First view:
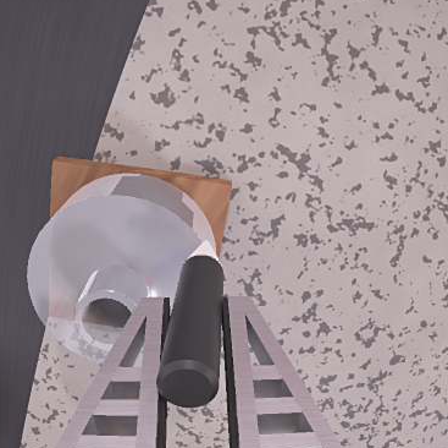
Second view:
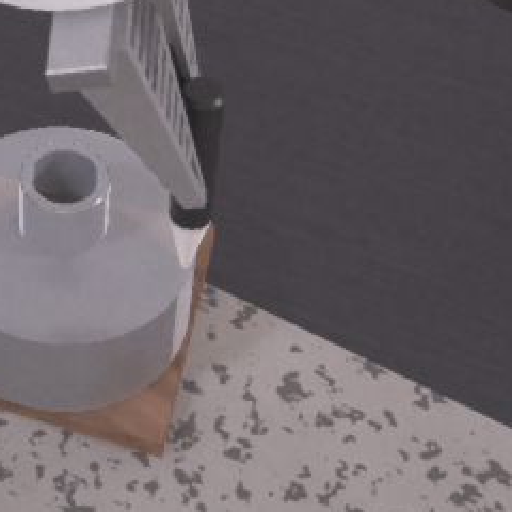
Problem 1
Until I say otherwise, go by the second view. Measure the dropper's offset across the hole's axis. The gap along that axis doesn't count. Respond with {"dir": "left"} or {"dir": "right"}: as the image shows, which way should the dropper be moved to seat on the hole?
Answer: {"dir": "left"}

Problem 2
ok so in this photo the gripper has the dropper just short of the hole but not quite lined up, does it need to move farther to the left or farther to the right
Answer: farther to the left

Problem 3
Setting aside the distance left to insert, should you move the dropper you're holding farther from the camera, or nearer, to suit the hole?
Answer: Farther

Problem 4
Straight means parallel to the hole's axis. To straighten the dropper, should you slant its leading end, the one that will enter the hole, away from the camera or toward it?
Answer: away
